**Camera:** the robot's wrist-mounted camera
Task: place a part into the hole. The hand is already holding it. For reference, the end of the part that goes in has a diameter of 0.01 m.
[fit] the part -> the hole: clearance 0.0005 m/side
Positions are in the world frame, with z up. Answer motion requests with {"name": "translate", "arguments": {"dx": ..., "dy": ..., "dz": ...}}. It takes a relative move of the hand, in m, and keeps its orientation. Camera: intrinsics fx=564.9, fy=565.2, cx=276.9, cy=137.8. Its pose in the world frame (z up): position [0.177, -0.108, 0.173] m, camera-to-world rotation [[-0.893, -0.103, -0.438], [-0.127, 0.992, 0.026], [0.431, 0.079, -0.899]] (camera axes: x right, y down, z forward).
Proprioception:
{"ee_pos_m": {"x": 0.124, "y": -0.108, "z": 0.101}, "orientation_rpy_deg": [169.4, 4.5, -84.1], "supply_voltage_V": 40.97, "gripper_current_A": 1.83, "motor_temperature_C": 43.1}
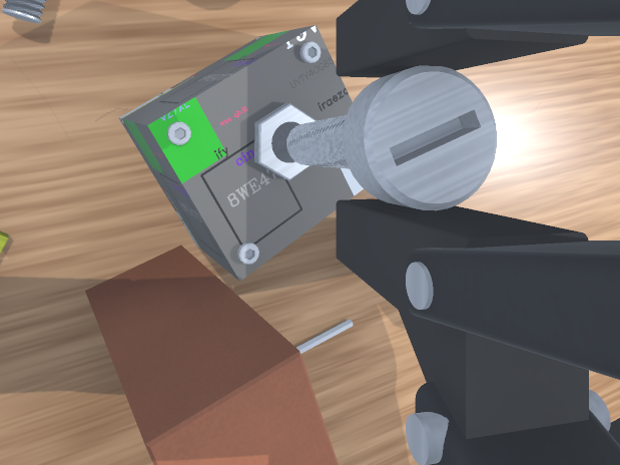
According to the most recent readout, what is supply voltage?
40.97 V
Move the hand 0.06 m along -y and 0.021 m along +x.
{"name": "translate", "arguments": {"dx": 0.021, "dy": -0.060, "dz": 0.000}}
